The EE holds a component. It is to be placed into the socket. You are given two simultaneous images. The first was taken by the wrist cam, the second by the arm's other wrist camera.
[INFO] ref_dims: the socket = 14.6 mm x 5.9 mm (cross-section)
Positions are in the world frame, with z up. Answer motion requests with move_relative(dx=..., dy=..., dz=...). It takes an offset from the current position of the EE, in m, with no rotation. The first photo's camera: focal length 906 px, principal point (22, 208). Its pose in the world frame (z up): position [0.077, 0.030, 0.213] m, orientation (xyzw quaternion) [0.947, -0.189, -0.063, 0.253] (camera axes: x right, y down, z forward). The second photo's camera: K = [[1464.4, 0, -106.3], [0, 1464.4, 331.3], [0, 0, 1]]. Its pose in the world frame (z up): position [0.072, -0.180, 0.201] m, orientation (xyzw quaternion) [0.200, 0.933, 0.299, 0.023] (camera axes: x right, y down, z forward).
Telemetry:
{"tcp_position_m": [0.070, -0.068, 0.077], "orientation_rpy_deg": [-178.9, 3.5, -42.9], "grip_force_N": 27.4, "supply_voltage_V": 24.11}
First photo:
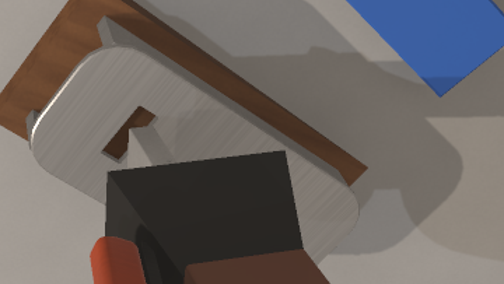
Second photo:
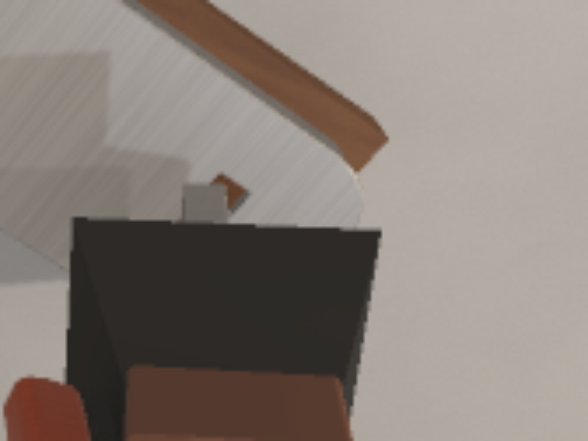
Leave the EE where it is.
move_relative(dx=0.000, dy=0.000, dz=0.000)
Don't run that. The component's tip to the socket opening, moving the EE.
move_relative(dx=-0.001, dy=0.003, dz=-0.005)
